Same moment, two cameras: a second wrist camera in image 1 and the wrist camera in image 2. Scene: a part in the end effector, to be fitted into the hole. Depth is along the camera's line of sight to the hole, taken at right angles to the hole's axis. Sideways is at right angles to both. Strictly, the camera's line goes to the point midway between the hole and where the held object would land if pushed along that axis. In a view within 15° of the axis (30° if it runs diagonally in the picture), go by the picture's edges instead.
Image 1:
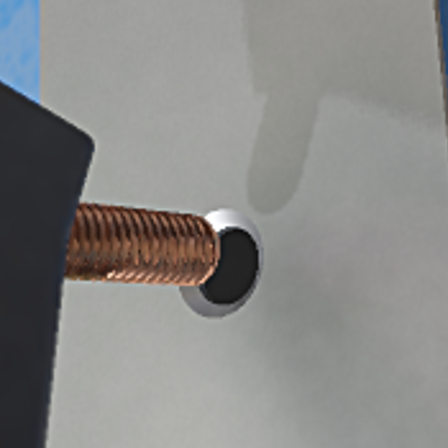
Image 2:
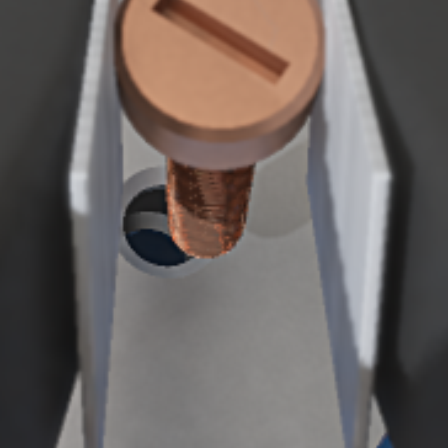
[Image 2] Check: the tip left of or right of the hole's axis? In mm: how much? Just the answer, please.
Right, 3.8 mm
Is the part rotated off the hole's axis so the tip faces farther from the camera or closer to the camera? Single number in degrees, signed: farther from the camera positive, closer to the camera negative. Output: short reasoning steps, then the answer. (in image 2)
If it were straight, the part would be seen about 21° from end-on
It's seen about 16° from end-on
Its back end leans 21 - 16 = 5° closer to the camera, so its tip points farther from the camera
=> 5
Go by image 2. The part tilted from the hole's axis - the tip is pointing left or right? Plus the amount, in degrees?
Right, 6 deg
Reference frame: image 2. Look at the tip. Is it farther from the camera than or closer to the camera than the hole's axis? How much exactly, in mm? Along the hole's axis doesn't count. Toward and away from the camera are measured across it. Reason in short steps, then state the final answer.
Image 2: tip at (206, 222), hole at (167, 221)
Image 1: tip at (194, 250), hole at (219, 263)
Let g be the gap along the axis, d the offset away from image 2's camera, and s the offset to the right in image 2
s ≈ 3.8 mm
In image 2 it looks 1.4 mm out along the axis: 0.34 g + 0.94 d - 0.03 s = 1.4
In image 1 it looks 3.0 mm out along the axis: 0.64 g + 0.43 d - 0.64 s = 3.0
Solving: g = 9.8 mm, d = -1.9 mm
=> Closer, 1.9 mm
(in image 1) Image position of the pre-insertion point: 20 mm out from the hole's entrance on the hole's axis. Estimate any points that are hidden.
(103, 228)
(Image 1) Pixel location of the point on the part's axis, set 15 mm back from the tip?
(92, 242)
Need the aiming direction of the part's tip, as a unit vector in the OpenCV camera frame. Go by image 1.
[0.61, 0.14, 0.78]
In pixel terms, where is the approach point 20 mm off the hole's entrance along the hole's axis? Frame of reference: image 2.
(195, 154)
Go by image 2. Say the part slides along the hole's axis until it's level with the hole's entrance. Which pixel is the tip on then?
(191, 250)
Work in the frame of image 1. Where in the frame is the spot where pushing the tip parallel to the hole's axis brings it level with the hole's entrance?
(247, 266)
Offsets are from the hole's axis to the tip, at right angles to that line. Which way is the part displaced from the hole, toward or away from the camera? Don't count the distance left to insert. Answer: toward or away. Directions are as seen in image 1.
toward
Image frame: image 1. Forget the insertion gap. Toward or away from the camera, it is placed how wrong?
Too much toward the camera
